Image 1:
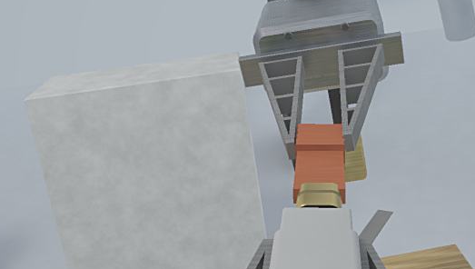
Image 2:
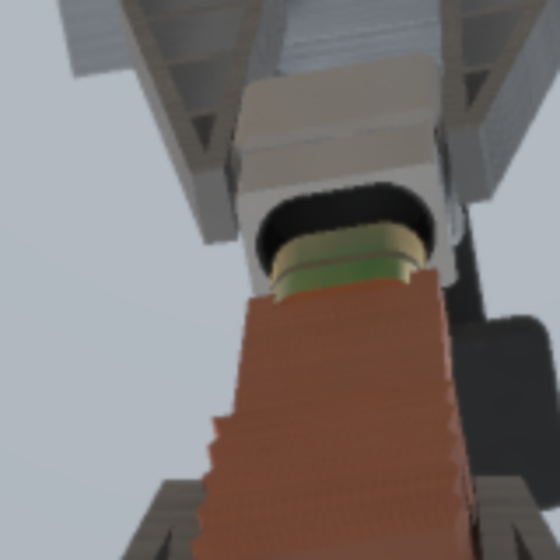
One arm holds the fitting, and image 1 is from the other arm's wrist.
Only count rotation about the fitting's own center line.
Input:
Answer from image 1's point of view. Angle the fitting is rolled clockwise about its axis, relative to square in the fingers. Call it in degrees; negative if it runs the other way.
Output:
+10
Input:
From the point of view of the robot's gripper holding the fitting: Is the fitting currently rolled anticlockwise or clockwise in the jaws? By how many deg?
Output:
Anticlockwise, 10°
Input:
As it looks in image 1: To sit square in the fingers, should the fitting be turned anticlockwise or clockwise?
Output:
Anticlockwise
